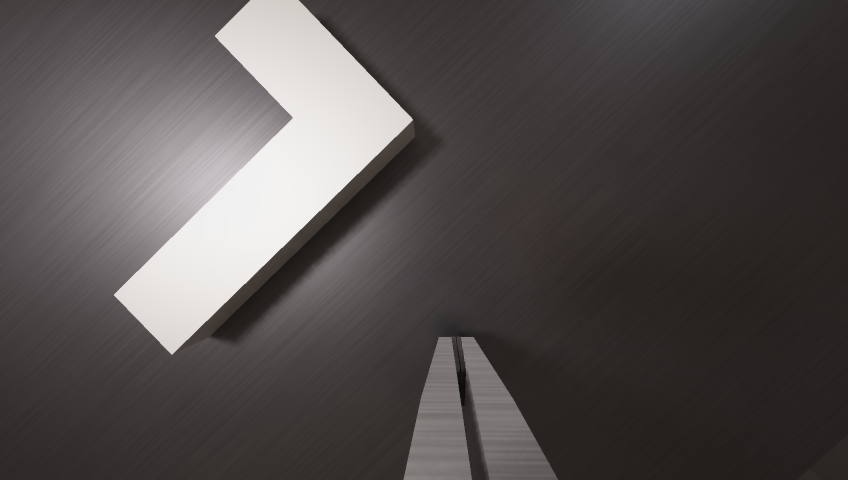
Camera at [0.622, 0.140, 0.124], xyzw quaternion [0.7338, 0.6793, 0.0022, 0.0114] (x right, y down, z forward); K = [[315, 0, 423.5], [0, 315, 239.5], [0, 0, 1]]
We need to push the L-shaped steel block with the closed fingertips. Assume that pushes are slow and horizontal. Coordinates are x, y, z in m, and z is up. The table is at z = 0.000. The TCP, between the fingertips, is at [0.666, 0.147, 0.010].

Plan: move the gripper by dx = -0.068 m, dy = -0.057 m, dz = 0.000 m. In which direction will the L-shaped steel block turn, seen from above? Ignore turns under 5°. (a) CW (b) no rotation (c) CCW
b

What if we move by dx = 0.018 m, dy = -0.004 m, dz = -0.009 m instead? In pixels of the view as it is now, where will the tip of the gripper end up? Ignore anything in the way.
[446, 390]
